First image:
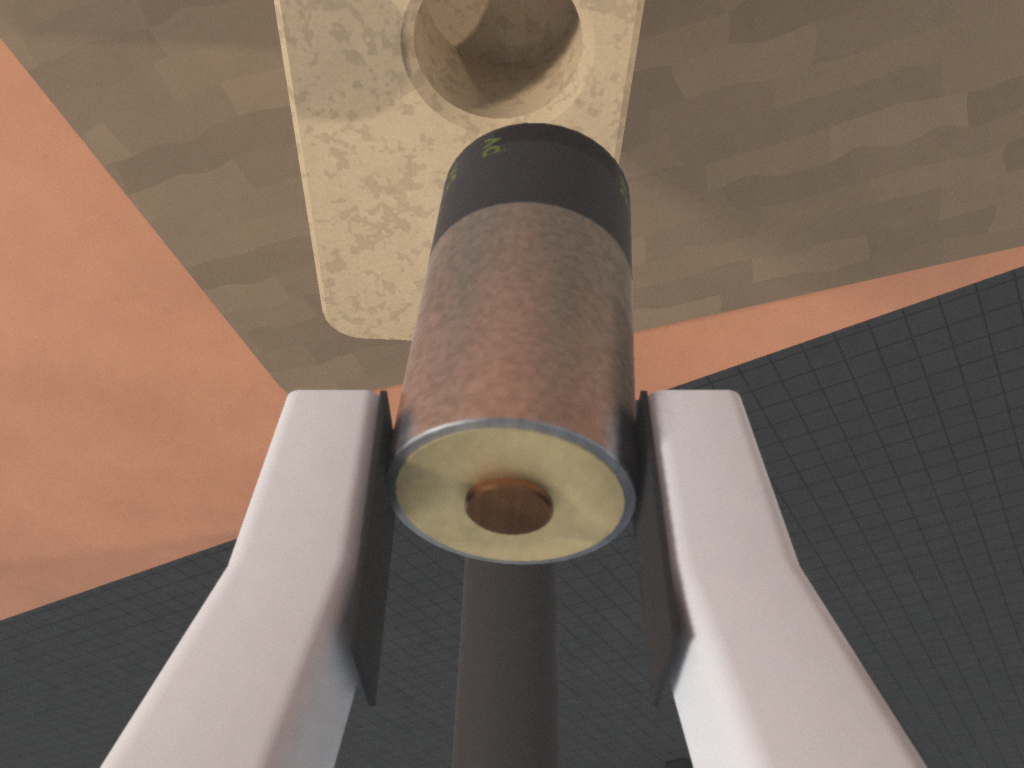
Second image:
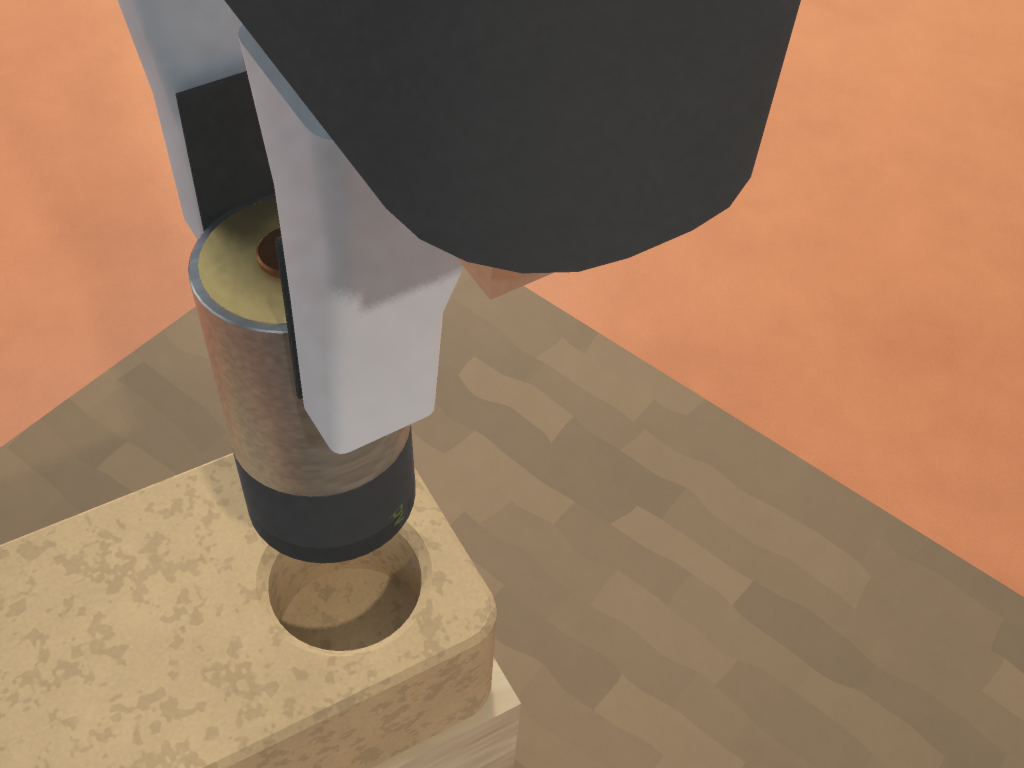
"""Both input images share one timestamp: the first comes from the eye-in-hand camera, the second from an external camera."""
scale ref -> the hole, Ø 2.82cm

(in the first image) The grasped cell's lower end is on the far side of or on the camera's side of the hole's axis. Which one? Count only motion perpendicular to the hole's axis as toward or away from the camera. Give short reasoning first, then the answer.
The first image: tip at x=536, y=203, hole at x=497, y=49
The second image: tip at x=332, y=493, hole at x=344, y=575
Let g be the gap along the axis, d the offset away from the first image's camera, and s the offset to the right in the first image
s ≈ 6.5 mm
In the first image it looks 19.6 mm out along the axis: 0.46 g + 0.88 d - 0.04 s = 19.6
In the second image it looks 12.7 mm out along the axis: 0.5 g - 0.29 d - 0.82 s = 12.7
Solving: g = 37.7 mm, d = 2.9 mm
Final answer: Far side

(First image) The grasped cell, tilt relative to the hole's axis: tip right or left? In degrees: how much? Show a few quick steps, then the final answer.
Tip at x=536, y=203
50 mm back along its center line: x=509, y=501
If it were straight, that would be at x=536, y=502
The difference has a component of 26.5 px left
At about 9.78 px/mm, that's 26.5 / 9.78 = 2.7 mm
Its tail end leans asin(2.7 / 50) = 3° that way, so its tip points right
Final answer: 3° right

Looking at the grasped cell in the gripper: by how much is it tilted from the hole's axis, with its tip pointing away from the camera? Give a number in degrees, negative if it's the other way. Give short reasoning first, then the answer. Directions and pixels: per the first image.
Tip at x=536, y=203
50 mm back along its center line: x=509, y=501
If it were straight, that would be at x=536, y=502
The difference has a component of 0.7 px away from the camera
At about 5.55 px/mm, that's 0.7 / 5.55 = 0.1 mm
Its tail end leans asin(0.1 / 50) = 0° that way
Final answer: 0
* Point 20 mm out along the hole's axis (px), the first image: x=493, y=115
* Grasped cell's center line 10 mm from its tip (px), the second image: x=325, y=454
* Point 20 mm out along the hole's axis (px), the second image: x=337, y=516
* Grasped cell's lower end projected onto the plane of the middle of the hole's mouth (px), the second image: x=346, y=610
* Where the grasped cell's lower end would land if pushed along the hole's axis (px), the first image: x=536, y=66

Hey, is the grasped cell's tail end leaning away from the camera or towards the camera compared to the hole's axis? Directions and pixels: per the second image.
Away

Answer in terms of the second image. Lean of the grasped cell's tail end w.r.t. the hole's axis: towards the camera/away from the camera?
Away
